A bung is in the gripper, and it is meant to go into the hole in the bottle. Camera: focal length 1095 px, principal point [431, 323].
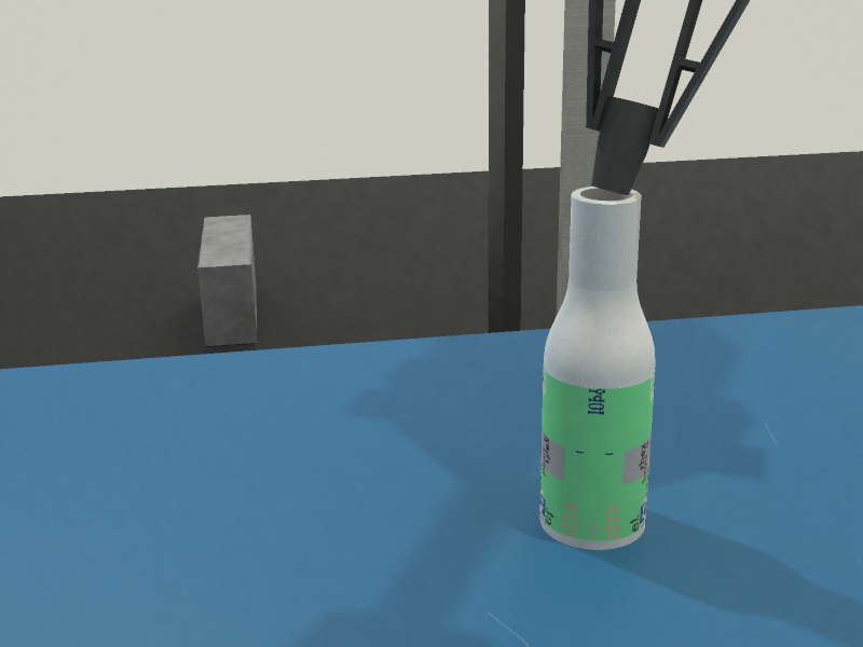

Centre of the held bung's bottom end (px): [609, 190]
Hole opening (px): [606, 194]
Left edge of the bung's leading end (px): [591, 185]
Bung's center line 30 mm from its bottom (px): [633, 106]
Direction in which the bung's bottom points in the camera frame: [-0.24, 0.95, 0.19]
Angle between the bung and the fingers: 0°
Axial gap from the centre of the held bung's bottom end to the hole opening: 2.3 mm
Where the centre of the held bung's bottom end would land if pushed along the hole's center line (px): [609, 196]
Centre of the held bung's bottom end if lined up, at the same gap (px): [606, 188]

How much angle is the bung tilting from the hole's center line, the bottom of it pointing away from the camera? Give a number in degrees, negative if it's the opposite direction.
-12

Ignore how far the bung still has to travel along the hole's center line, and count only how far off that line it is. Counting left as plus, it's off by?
-1.2 mm

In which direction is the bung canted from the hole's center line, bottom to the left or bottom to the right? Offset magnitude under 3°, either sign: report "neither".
Left

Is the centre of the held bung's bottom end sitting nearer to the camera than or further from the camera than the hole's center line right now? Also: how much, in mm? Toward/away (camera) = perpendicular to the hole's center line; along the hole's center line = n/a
Nearer, 3.3 mm

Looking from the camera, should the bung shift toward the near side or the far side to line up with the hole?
Far side
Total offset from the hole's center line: 3.5 mm
